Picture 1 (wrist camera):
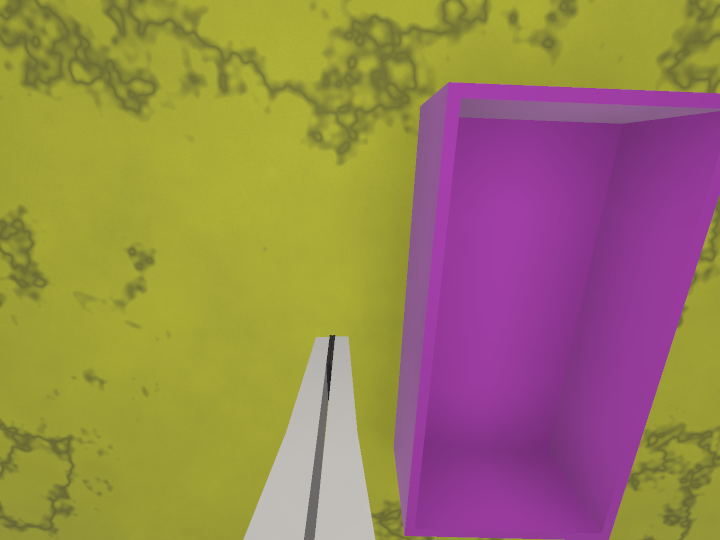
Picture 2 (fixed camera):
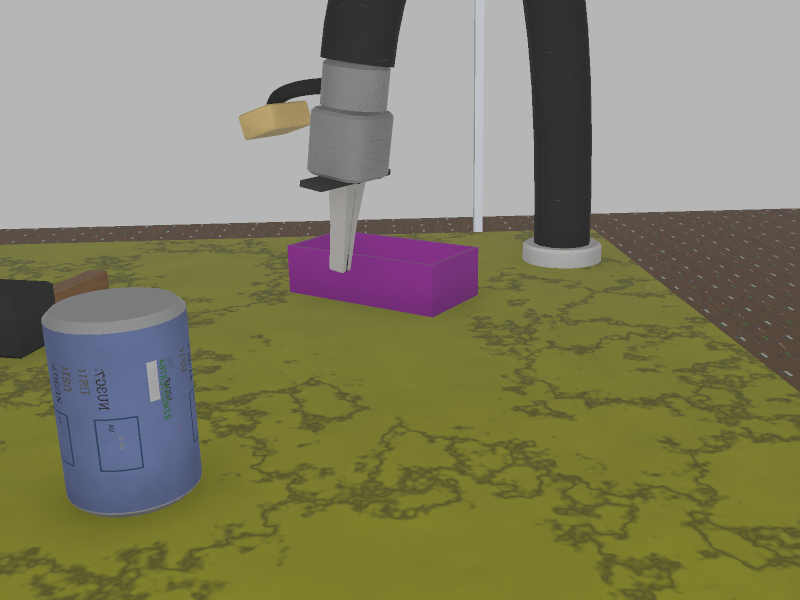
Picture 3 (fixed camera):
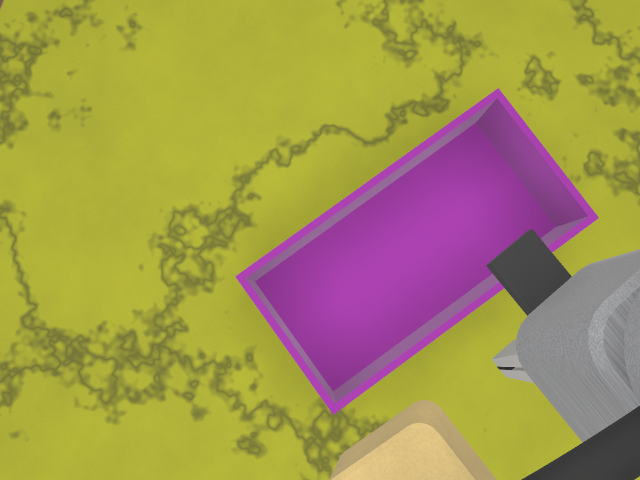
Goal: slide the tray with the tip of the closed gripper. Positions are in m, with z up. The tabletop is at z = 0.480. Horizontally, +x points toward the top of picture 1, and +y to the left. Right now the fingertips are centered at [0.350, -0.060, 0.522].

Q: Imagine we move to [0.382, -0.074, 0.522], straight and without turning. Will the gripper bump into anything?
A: No.

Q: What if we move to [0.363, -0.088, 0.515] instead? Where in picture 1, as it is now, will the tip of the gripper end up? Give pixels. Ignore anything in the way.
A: [407, 312]

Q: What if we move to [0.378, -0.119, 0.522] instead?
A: [501, 280]

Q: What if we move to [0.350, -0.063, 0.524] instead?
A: [343, 354]

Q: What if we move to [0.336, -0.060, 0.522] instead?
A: [334, 382]
